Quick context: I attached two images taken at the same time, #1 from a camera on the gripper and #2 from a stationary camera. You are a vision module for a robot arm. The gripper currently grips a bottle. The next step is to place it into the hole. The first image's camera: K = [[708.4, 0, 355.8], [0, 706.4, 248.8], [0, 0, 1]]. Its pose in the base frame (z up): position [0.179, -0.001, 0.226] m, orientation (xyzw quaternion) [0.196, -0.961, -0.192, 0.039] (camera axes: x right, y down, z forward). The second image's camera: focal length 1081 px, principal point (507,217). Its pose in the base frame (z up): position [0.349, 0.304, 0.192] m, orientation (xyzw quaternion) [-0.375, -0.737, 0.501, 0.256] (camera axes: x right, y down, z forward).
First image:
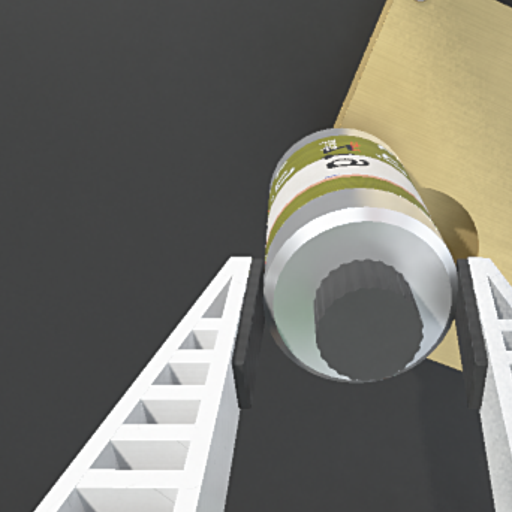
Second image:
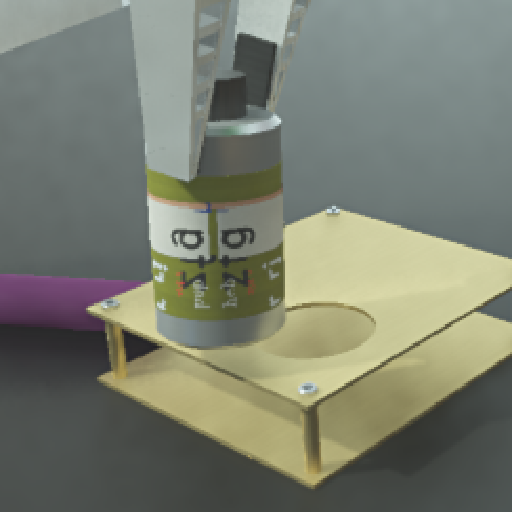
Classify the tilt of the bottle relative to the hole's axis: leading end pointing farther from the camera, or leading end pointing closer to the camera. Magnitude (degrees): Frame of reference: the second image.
closer, 4°
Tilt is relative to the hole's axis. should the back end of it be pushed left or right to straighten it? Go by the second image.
left
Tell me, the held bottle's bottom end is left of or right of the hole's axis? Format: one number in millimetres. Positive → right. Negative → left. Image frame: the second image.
-28.2
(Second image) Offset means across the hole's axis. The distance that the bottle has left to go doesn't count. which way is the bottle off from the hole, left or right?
left
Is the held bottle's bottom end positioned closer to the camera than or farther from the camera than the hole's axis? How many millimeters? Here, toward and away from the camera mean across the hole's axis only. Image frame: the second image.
closer, 10.3 mm
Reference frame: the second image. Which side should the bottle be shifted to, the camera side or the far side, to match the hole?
The far side, 10.3 mm.
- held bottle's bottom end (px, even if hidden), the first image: (339,194)
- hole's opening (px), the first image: (413,249)
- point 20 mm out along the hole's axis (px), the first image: (418,277)
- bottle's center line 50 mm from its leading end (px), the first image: (355,269)
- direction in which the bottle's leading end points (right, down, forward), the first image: [-0.09, -0.39, 0.91]
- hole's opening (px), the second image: (314,329)
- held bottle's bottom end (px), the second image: (222,327)
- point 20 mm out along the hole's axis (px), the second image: (310,272)
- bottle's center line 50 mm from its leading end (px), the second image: (215,169)
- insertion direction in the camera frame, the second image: [0.00, 0.93, 0.37]
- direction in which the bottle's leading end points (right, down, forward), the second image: [-0.03, 0.96, 0.28]
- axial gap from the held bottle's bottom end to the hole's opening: 9.3 mm
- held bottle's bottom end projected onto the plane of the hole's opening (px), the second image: (225,353)
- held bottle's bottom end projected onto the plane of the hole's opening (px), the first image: (340,184)
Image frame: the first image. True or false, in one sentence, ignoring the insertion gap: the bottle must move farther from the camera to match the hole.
True, it must move farther from the camera.
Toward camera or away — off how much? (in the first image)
22.4 mm toward the camera.
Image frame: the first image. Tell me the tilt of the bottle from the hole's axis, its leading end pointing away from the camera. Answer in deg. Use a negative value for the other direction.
-1
